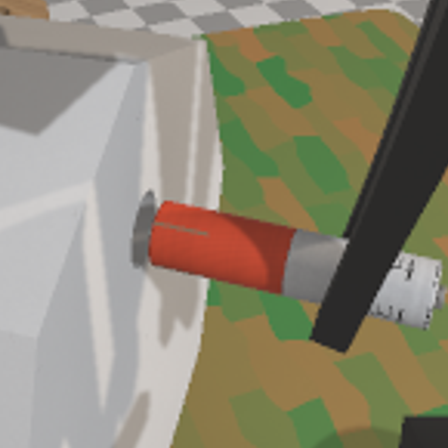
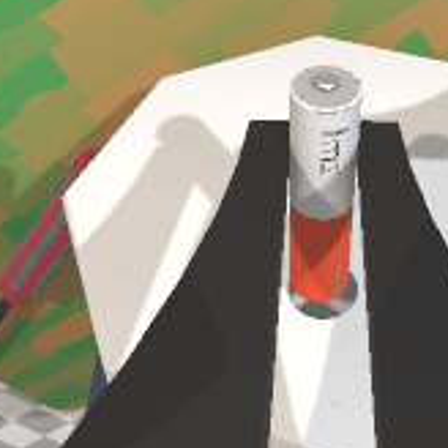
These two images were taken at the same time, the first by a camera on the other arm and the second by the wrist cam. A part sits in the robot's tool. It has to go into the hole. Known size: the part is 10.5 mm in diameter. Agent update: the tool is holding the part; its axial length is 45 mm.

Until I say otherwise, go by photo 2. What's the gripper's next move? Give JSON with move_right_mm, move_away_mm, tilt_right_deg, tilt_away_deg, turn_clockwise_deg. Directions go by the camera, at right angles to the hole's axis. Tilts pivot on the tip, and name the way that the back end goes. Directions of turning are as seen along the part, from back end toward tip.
{"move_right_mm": 0.7, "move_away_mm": -0.6, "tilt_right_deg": -2, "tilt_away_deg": 0, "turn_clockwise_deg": 0}
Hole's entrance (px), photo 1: (143, 229)
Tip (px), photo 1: (158, 232)
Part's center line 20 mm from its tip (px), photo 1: (282, 260)
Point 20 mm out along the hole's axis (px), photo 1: (268, 254)
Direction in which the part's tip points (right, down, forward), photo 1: [-0.91, -0.23, 0.33]
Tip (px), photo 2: (318, 278)
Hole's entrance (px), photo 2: (322, 288)
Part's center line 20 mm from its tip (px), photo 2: (321, 200)
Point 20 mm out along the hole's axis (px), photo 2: (321, 212)
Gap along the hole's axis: 2.2 mm
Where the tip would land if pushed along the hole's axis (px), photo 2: (318, 285)
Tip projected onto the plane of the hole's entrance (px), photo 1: (145, 230)
